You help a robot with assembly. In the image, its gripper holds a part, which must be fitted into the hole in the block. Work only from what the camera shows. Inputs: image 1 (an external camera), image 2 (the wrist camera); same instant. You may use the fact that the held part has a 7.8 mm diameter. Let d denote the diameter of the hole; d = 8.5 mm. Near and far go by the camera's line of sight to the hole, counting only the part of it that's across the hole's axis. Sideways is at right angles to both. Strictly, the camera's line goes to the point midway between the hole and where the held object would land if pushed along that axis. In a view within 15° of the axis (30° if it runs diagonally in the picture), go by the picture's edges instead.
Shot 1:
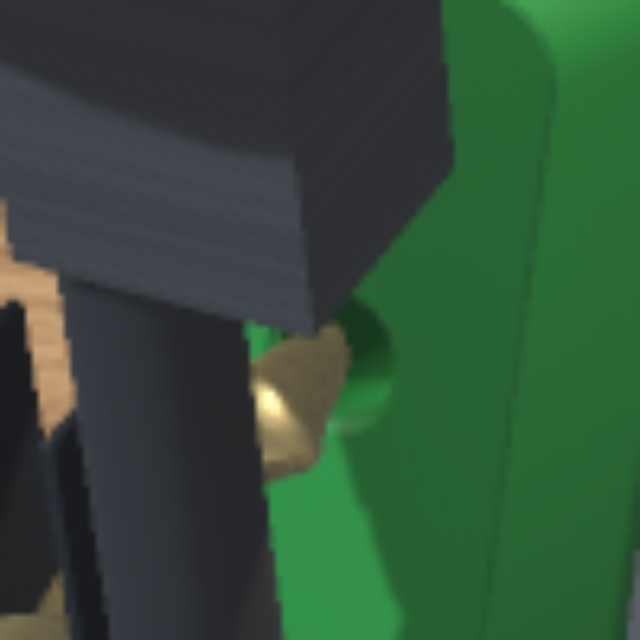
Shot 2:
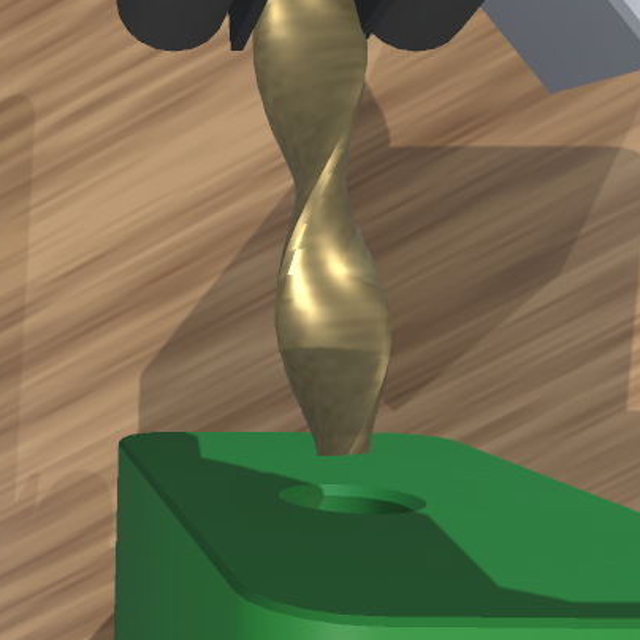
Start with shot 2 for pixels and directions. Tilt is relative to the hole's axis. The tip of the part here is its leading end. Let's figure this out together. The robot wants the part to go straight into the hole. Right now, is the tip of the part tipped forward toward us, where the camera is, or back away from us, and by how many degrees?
Forward toward us, 8 degrees.
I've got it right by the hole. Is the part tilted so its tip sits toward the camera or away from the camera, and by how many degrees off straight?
Tip toward the camera, 8°
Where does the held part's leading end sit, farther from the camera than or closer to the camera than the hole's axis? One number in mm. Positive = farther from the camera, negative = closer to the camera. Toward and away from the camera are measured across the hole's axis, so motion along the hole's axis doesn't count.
-0.6
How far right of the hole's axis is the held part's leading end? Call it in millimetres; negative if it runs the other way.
-0.7
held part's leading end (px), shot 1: (320, 372)
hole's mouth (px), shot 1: (332, 360)
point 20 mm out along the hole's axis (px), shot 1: (180, 444)
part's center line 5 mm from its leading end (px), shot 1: (288, 406)
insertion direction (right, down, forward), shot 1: [0.42, -0.19, 0.89]
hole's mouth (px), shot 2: (351, 498)
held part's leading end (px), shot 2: (343, 454)
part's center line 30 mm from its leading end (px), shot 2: (308, 34)
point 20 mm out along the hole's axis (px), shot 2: (367, 213)
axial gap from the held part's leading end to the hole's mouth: 3.3 mm
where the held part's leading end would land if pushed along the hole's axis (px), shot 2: (340, 499)
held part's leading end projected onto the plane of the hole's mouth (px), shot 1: (344, 359)
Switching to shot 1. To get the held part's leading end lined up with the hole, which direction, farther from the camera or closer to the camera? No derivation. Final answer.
farther
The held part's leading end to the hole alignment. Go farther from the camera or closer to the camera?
farther
